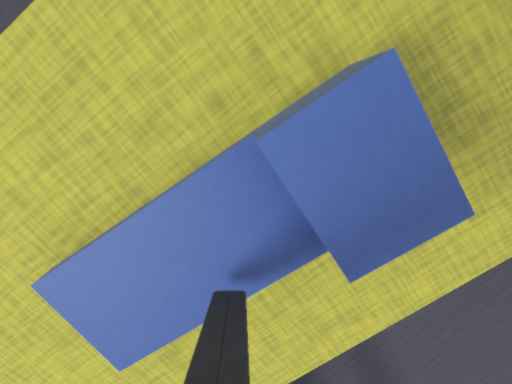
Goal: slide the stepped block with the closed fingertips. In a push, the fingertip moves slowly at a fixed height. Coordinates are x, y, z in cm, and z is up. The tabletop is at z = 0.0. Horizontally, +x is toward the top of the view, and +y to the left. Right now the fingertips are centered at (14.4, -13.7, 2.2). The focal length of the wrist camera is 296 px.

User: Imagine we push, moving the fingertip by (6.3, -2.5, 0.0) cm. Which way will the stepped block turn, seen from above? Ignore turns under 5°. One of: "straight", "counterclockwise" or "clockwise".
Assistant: straight
